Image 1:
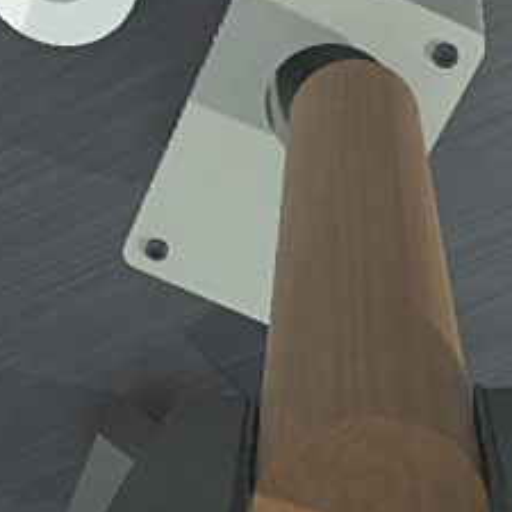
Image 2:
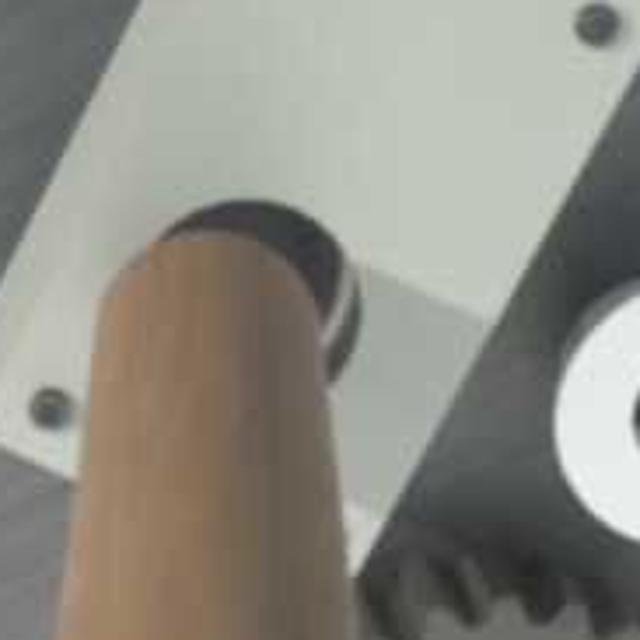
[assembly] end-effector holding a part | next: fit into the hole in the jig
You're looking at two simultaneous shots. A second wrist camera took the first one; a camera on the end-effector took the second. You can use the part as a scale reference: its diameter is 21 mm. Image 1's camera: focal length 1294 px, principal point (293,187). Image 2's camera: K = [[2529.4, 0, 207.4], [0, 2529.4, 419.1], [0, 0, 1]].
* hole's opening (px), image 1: (332,106)
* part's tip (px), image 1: (354,122)
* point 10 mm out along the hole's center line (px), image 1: (327,132)
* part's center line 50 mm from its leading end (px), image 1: (359,261)
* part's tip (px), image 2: (207,339)
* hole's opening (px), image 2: (245,313)
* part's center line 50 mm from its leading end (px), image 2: (207,574)
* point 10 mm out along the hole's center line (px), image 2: (254,342)
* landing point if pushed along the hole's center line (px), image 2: (202,319)
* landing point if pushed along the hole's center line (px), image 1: (356,104)
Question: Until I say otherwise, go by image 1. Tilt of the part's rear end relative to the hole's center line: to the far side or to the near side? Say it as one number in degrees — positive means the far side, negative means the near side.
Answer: -5
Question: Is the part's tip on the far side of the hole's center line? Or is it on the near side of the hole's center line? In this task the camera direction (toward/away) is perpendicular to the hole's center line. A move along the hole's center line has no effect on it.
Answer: near side
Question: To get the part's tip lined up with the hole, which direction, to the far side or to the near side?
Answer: far side
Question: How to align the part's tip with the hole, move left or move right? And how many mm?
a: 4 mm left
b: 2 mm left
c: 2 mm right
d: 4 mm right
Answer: a
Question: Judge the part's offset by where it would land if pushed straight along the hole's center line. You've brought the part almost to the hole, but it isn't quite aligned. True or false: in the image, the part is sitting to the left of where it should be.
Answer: False
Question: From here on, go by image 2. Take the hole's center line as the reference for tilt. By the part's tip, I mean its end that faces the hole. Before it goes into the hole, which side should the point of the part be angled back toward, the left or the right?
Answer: It should be angled back toward the left.
